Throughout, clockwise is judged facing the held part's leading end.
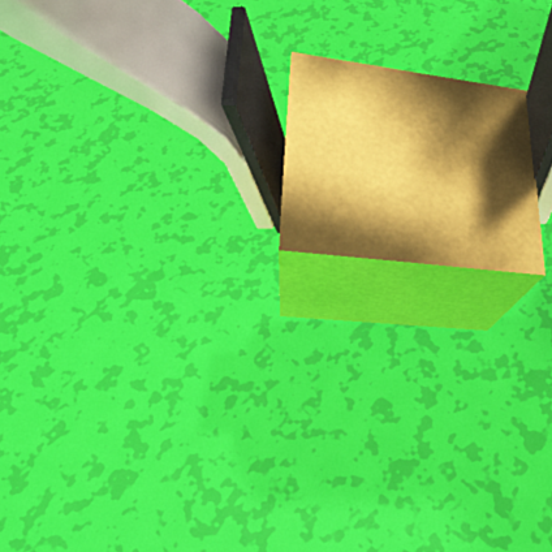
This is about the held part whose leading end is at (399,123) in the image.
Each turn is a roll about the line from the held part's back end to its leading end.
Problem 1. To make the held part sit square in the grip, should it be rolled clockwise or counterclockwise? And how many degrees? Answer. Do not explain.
clockwise, 12 deg
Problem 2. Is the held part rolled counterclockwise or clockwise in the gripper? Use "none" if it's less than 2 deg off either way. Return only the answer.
counterclockwise
